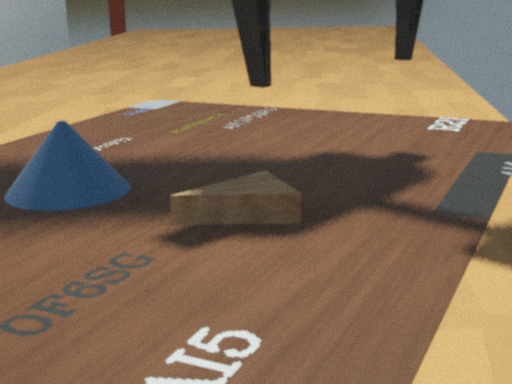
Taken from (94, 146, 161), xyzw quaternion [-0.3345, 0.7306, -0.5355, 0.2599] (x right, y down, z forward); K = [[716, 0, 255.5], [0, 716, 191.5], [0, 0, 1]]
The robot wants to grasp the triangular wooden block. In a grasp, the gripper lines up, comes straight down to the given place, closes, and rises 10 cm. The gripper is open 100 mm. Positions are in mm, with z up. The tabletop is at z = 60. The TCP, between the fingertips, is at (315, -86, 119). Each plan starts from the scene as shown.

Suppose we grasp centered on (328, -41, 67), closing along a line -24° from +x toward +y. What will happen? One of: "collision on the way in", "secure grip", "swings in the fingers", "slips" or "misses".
secure grip

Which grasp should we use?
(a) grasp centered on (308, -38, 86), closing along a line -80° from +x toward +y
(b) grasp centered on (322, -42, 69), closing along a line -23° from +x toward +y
(b)

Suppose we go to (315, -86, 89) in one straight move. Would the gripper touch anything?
No.

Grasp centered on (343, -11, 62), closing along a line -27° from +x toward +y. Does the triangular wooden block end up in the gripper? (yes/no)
yes

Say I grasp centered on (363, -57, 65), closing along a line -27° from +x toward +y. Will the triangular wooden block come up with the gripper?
No.
